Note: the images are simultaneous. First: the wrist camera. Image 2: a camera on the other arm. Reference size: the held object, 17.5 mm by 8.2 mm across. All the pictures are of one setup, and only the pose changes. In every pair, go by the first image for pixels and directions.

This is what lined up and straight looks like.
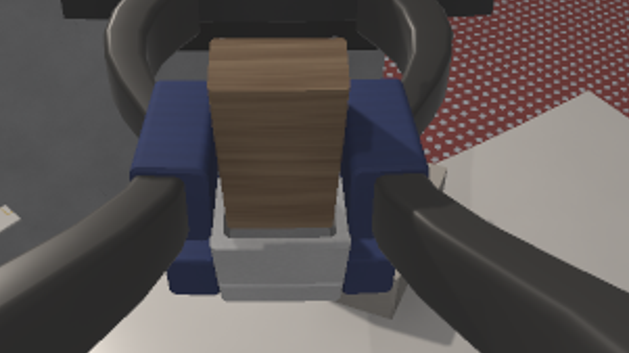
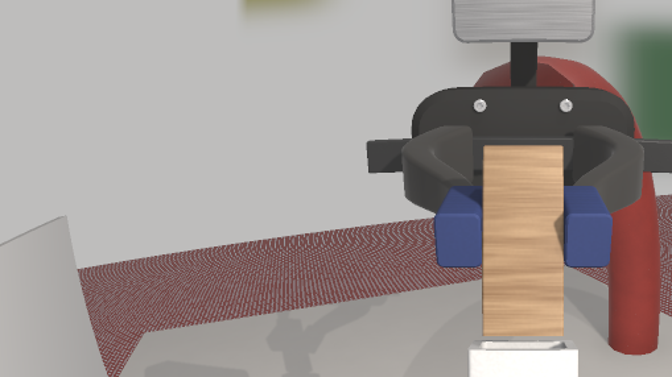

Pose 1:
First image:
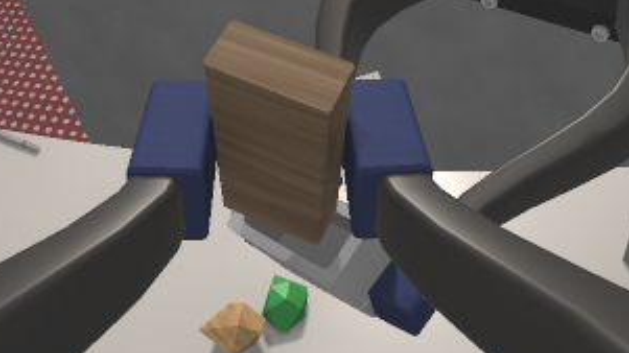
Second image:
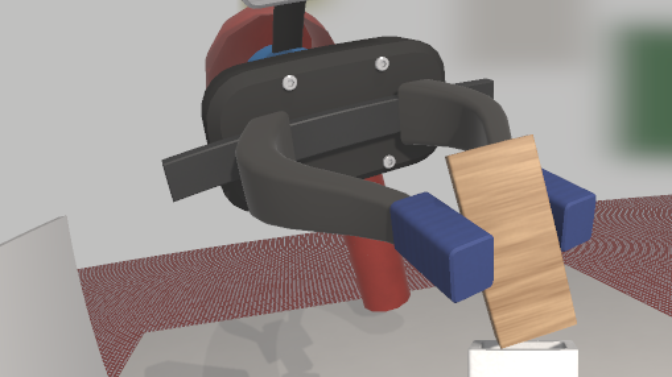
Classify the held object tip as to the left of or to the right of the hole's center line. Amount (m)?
left, 0.0019 m
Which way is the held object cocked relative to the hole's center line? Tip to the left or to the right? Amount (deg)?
left, 21°
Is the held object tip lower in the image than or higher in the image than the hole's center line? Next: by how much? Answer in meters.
higher, 0.0020 m
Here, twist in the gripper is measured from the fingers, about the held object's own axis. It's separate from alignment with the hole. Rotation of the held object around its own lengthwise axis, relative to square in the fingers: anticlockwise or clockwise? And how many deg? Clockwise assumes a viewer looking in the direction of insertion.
clockwise, 26°

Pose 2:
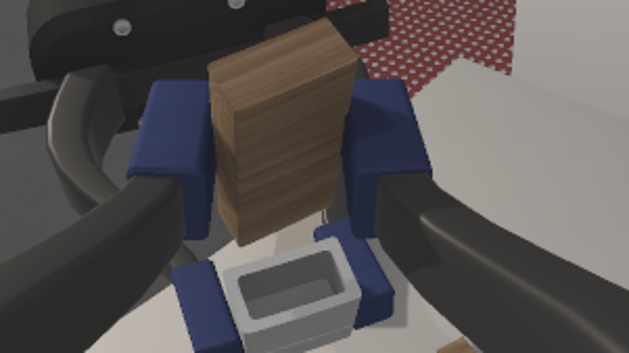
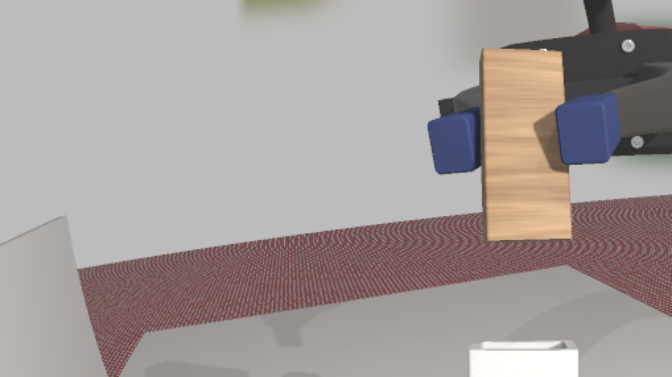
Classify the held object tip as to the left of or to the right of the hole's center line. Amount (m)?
left, 0.0029 m
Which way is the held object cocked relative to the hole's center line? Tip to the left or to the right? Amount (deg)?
left, 2°
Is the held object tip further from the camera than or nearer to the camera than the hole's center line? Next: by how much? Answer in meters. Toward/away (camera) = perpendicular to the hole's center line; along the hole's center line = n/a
further, 0.0058 m
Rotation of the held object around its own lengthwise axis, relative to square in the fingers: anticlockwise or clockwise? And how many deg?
anticlockwise, 28°

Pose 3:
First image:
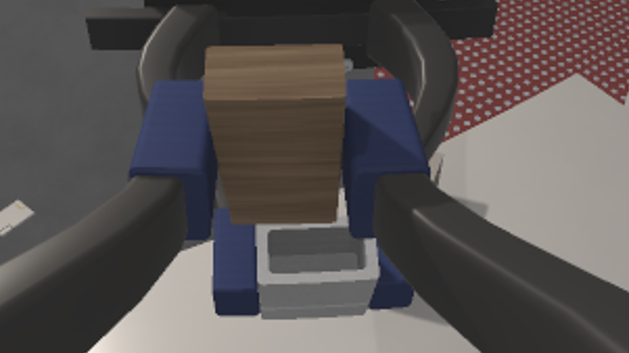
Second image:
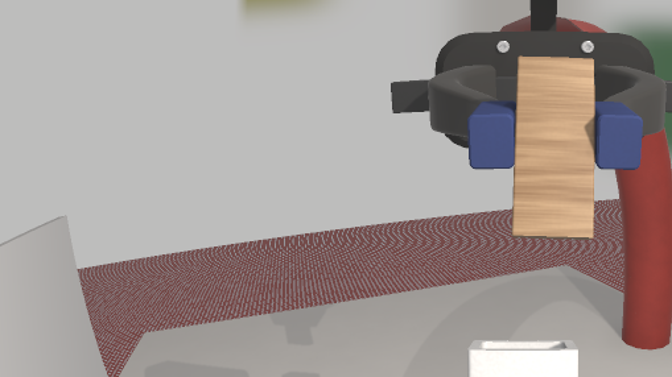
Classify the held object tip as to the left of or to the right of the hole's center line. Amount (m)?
left, 0.0064 m
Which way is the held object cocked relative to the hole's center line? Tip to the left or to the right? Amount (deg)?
right, 2°
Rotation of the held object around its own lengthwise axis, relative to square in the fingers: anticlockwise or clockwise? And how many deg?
0°

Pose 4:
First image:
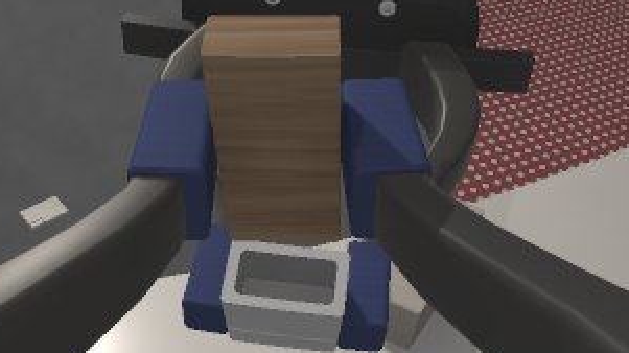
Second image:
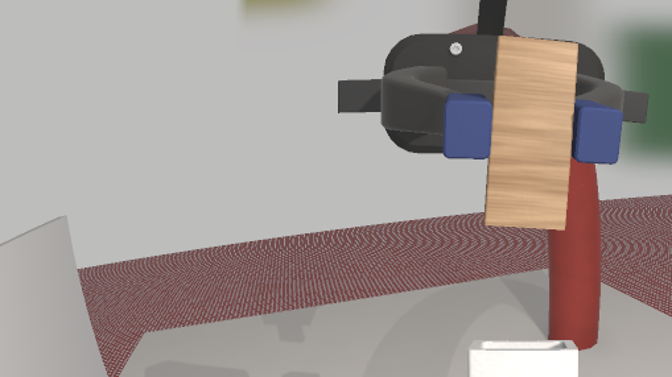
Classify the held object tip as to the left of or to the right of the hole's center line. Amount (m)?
left, 0.0001 m
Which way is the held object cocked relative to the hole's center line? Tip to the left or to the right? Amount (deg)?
right, 3°
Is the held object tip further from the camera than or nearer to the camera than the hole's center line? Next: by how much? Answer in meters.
0.0000 m
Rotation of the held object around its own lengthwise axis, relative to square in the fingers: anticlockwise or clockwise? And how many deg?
clockwise, 3°

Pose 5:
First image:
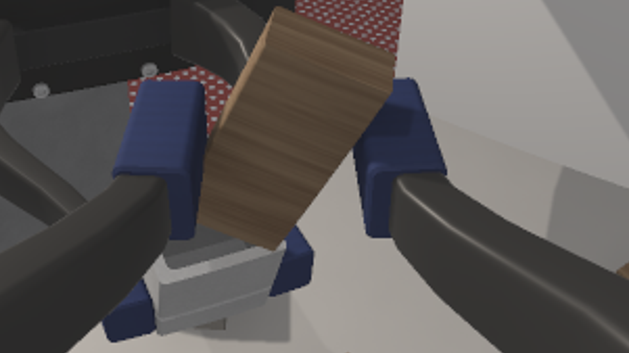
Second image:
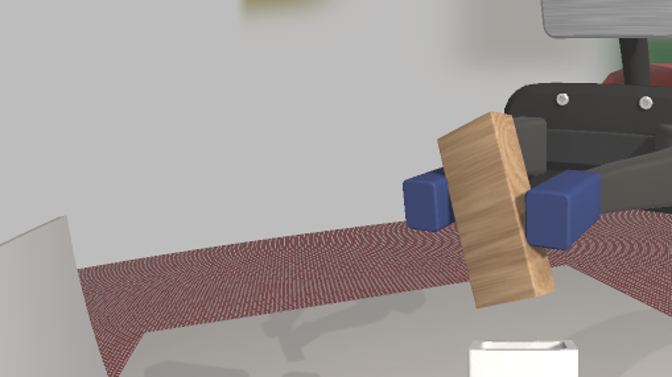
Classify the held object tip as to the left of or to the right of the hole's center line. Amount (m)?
right, 0.0025 m
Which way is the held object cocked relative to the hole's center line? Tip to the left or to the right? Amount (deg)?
left, 12°
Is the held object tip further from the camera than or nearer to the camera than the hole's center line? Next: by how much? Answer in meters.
nearer, 0.0009 m
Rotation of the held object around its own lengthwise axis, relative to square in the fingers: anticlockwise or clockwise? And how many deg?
clockwise, 11°
